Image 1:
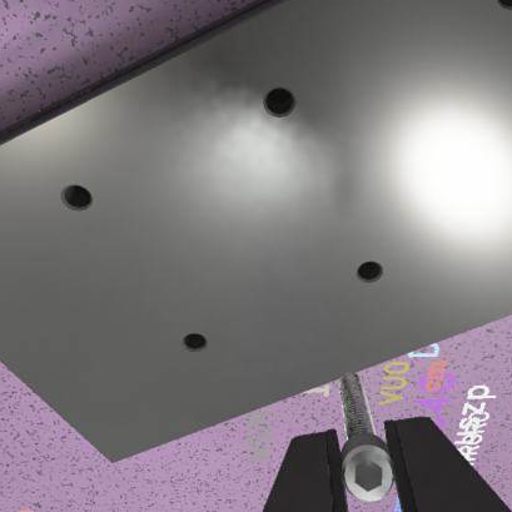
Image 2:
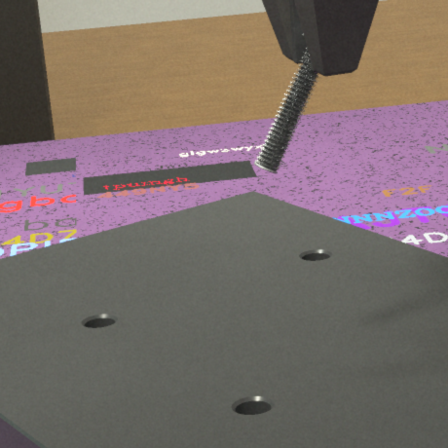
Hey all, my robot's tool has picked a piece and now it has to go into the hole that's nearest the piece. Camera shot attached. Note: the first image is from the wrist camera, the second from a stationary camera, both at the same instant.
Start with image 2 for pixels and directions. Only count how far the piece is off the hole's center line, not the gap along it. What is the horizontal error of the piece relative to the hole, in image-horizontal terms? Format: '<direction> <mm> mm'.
right 4.6 mm
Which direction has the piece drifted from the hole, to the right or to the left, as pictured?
It has drifted to the right.
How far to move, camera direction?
10.7 mm toward the camera.
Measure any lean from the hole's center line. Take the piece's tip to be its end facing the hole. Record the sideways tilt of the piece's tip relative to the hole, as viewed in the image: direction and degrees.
Left, 28°
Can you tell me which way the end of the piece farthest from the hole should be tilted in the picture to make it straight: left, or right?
Left
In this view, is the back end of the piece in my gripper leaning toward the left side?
No
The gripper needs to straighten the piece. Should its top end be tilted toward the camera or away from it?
toward
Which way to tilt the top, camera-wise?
Toward the camera.
